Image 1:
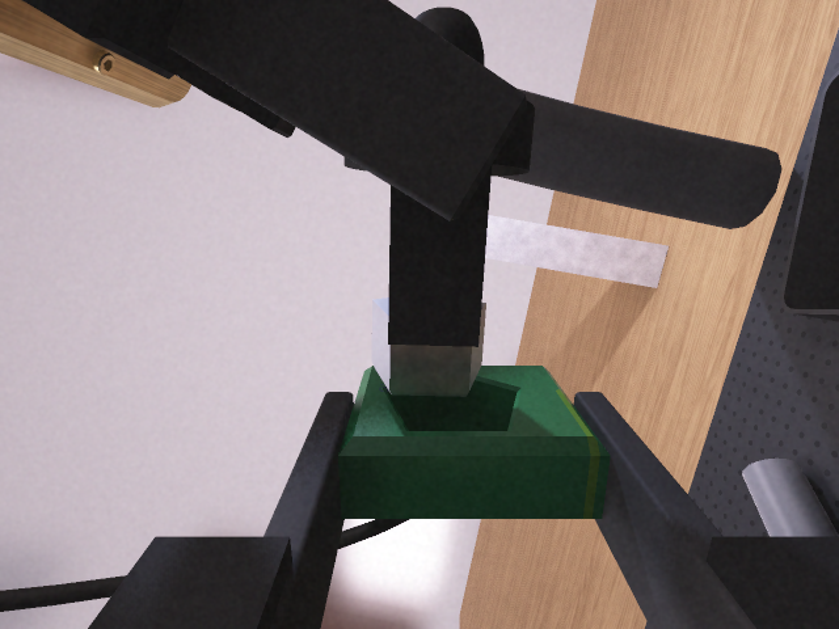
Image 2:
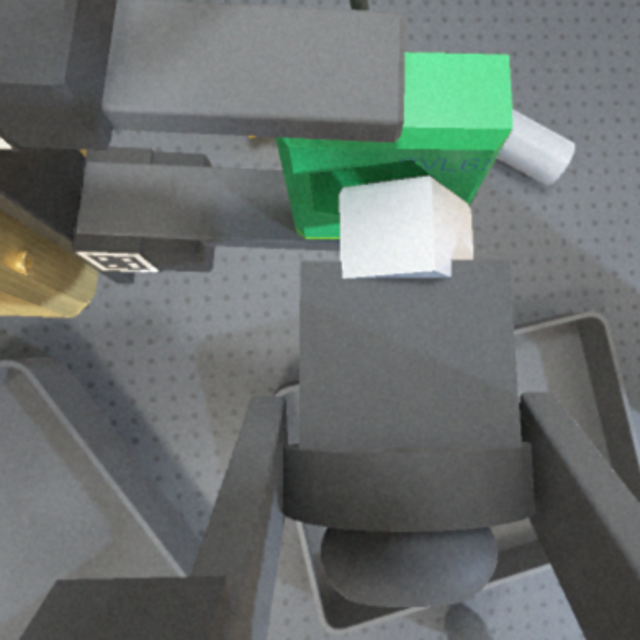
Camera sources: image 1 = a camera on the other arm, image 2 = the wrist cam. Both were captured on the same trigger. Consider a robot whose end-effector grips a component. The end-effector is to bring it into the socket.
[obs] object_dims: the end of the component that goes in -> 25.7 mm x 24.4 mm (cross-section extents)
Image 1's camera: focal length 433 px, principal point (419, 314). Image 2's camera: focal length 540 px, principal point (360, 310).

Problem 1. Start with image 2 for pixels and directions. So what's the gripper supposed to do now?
Tilt the component's back end 2° closer to the camera, pivoting on its tip. Shift the component 4 mm left and 5 mm farther from the camera. Then slide it straight in.
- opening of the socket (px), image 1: (453, 397)
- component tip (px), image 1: (427, 375)
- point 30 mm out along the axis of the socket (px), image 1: (456, 260)
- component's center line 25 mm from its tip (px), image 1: (431, 264)
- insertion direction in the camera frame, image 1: [0.00, 0.96, 0.27]
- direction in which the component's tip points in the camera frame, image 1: [-0.03, 0.97, 0.26]
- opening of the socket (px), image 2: (376, 198)
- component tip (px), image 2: (398, 203)
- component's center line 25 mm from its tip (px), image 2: (402, 336)
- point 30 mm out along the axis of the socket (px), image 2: (377, 347)
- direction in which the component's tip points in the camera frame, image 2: [-0.01, -0.98, 0.17]
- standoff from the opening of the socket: 4 mm
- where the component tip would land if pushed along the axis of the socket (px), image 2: (398, 185)
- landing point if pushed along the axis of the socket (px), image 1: (427, 390)
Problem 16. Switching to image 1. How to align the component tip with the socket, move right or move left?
right
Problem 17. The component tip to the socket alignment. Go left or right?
right
